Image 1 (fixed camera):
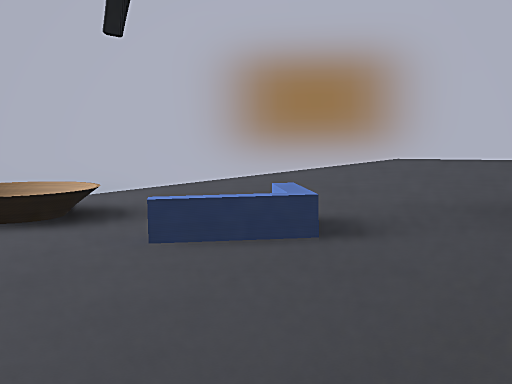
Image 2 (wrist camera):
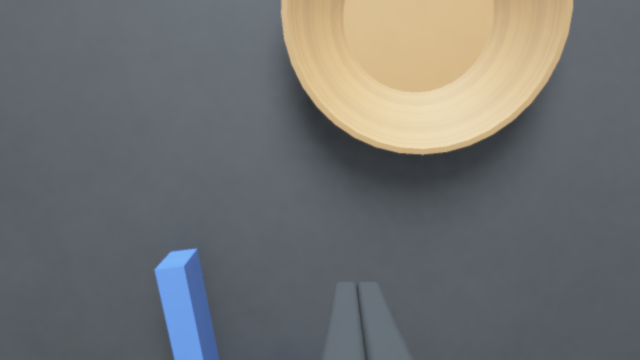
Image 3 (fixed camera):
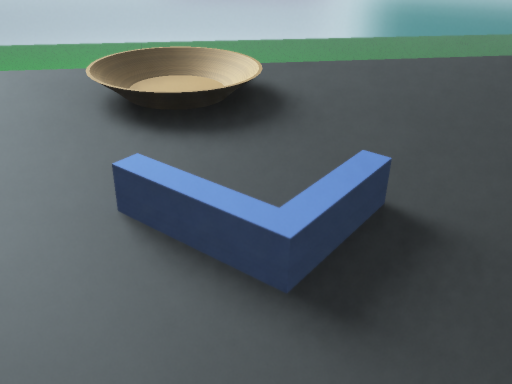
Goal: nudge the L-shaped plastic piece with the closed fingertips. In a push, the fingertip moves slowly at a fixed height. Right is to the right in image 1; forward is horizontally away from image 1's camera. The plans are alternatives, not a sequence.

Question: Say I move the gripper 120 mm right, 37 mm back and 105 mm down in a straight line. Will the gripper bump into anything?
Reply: No.

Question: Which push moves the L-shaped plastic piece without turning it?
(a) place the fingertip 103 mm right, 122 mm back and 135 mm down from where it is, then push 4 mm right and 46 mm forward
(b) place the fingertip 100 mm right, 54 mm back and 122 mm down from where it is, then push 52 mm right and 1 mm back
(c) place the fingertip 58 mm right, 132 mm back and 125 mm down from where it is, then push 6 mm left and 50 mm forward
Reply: (a)

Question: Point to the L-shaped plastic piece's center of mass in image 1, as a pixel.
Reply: [259, 212]

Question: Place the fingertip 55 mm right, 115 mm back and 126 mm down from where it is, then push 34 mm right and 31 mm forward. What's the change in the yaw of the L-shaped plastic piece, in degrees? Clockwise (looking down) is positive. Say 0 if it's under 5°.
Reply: 11

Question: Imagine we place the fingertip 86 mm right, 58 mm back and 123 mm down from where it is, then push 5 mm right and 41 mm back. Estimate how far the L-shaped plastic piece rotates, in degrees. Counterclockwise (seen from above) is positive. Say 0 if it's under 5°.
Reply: 12
